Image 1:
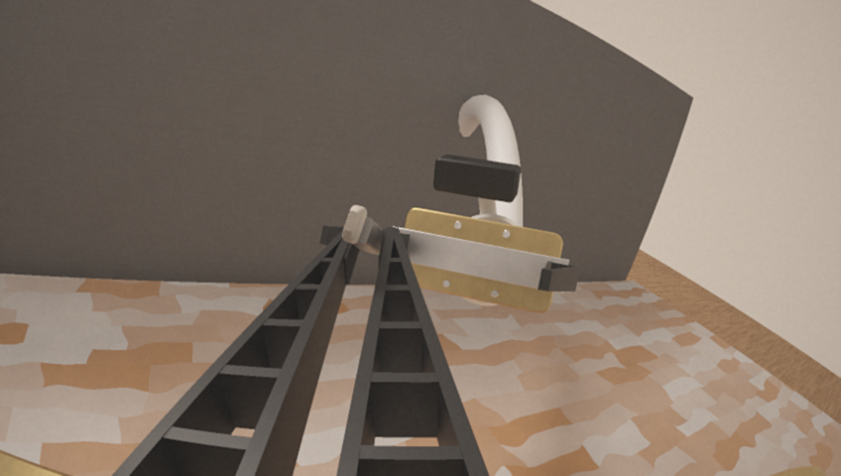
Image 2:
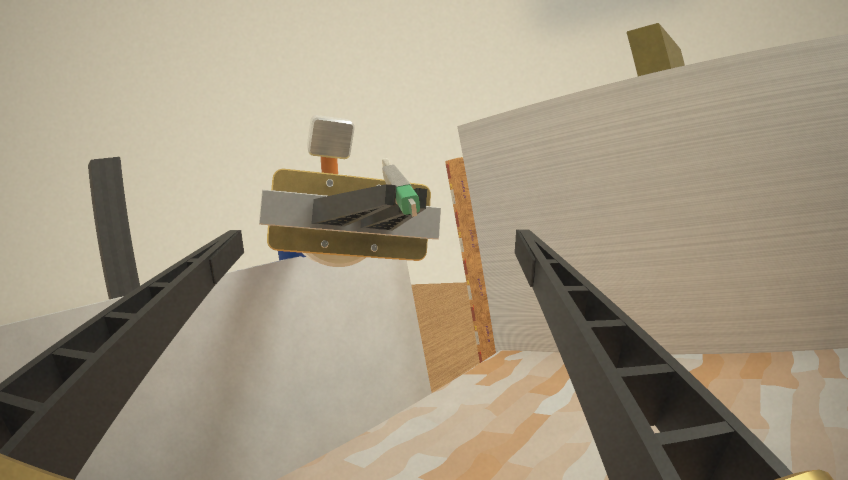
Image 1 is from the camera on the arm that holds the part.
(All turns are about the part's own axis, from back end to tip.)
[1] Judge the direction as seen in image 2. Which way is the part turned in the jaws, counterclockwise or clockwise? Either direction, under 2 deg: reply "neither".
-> Counterclockwise
